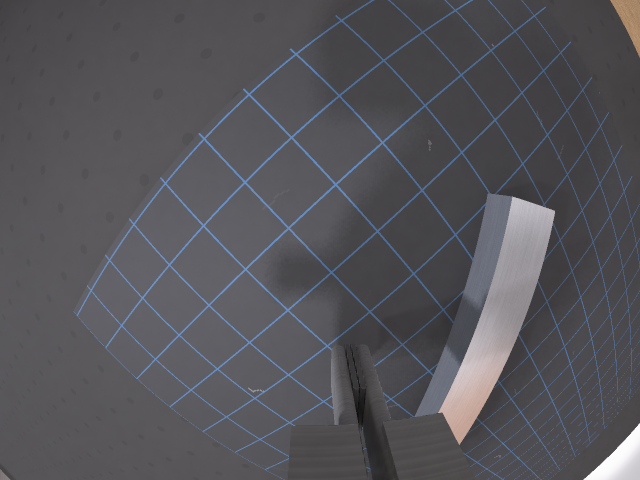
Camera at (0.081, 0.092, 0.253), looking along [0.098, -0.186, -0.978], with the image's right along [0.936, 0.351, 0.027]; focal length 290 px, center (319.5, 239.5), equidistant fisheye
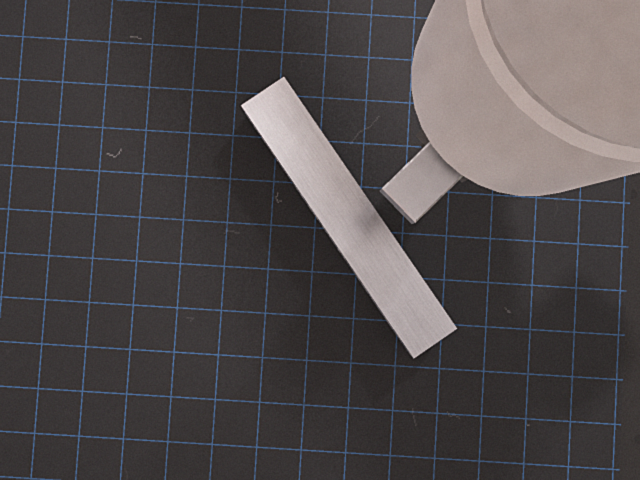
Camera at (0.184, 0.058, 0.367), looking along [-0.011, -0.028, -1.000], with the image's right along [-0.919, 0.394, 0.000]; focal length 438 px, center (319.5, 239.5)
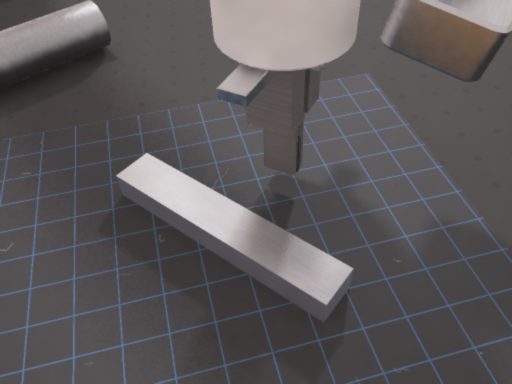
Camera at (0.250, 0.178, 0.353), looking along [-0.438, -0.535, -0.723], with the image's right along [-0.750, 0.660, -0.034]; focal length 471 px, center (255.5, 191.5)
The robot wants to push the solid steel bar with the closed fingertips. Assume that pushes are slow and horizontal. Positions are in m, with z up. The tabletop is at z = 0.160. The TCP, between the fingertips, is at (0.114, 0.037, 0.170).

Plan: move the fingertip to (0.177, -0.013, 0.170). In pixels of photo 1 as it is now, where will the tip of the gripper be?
(421, 460)

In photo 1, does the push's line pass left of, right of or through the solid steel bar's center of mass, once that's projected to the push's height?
Left of it

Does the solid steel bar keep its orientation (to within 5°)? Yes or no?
No
